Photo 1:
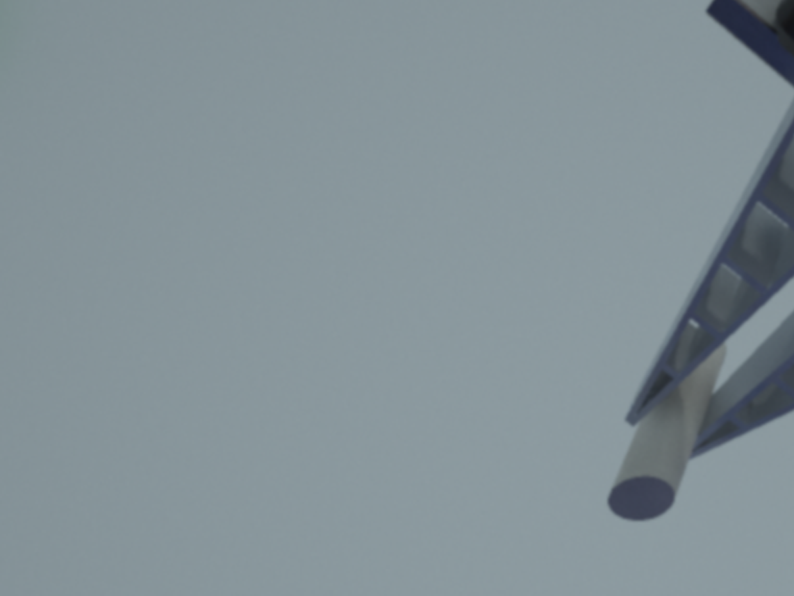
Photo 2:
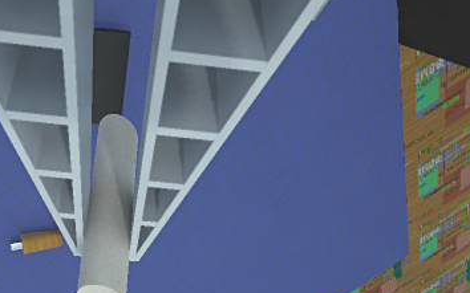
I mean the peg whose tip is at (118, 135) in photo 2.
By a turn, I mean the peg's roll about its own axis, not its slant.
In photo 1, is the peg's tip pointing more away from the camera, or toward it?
Toward
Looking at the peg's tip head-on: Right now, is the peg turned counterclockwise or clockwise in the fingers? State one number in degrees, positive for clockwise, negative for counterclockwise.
18
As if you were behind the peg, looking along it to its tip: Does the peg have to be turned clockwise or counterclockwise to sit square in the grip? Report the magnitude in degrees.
18° clockwise
